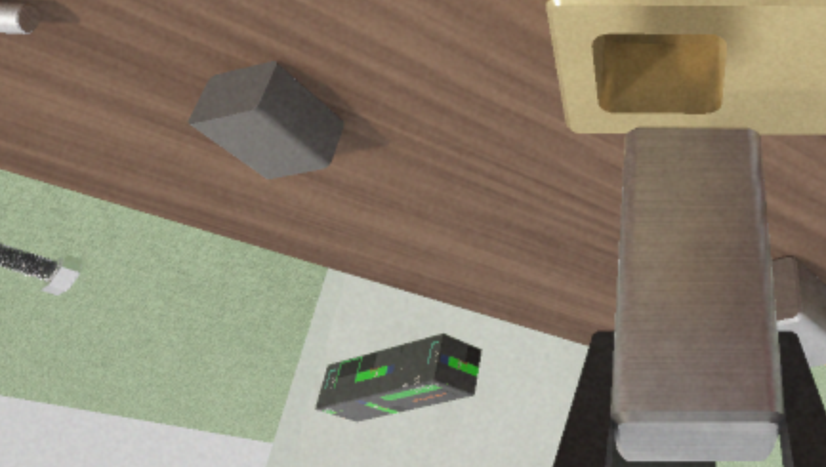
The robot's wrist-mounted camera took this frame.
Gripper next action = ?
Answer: Move the held square piece 7 mm left and 4 mm towards the camera. Then guide it straight in.
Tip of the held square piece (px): (691, 159)
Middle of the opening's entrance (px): (659, 76)
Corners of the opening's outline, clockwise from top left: (590, 33), (728, 34), (721, 114), (599, 113)
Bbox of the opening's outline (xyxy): [590, 33, 728, 114]
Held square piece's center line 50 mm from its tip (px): (696, 437)
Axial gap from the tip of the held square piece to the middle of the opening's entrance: 18 mm
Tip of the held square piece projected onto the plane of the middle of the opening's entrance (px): (690, 88)
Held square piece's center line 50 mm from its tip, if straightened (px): (696, 437)
